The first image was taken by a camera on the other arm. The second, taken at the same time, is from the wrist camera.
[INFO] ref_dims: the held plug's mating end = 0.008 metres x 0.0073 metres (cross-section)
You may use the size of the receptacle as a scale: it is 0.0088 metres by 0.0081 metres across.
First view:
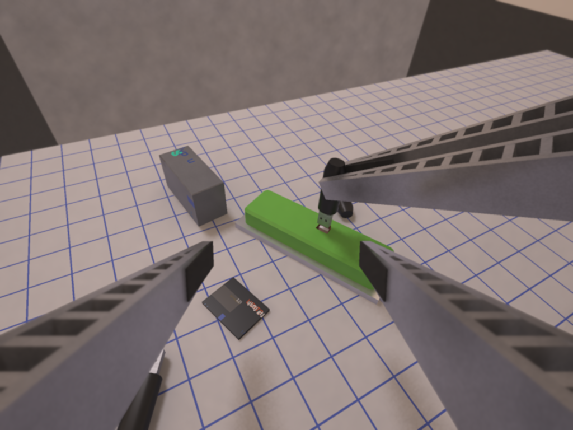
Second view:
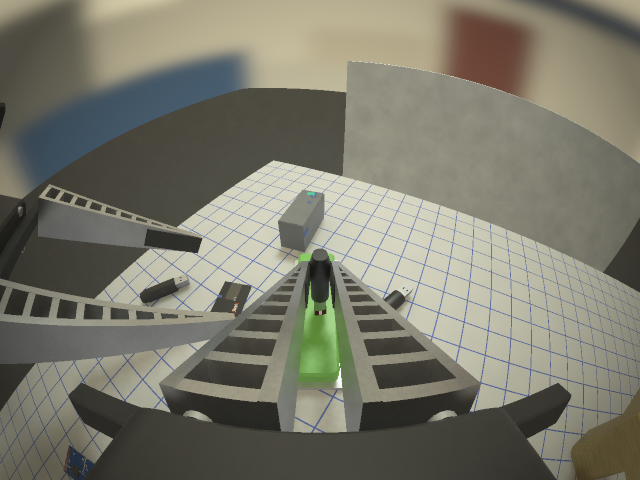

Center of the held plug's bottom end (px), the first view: (325, 222)
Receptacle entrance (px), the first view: (324, 227)
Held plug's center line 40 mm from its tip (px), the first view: (334, 172)
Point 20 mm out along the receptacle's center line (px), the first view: (328, 205)
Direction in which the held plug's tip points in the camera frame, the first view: [-0.05, 0.71, 0.70]
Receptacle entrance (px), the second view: (320, 309)
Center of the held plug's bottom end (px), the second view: (319, 305)
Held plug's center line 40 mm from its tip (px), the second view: (320, 264)
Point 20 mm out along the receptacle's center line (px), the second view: (320, 291)
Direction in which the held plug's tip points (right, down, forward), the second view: [0.00, 0.74, 0.67]
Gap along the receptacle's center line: 5 mm
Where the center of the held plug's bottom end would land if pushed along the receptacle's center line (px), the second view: (319, 309)
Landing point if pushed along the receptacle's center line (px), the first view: (324, 227)
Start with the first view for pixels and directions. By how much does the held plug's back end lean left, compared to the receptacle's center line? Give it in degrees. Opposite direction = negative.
0
